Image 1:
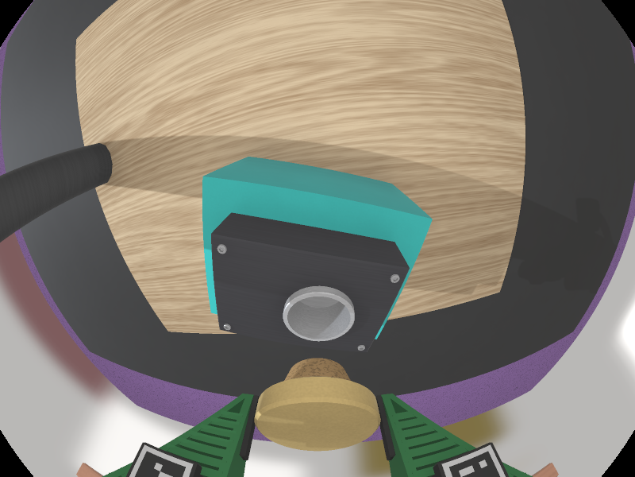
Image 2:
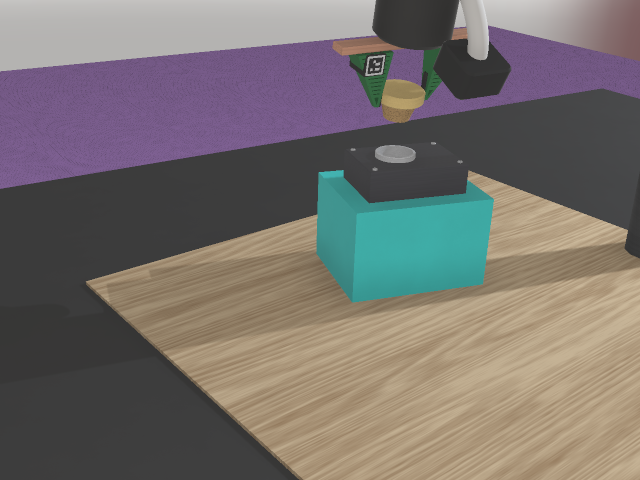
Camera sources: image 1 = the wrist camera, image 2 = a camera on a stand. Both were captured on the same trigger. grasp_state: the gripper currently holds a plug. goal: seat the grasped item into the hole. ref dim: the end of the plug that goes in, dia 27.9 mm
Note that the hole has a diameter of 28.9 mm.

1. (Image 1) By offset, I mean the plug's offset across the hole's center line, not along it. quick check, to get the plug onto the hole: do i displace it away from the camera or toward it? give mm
toward the camera, 2.4 mm
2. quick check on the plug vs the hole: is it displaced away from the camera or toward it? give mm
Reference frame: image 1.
away from the camera, 2.4 mm
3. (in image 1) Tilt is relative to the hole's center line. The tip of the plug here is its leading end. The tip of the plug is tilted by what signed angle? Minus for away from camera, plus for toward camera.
-10.3°
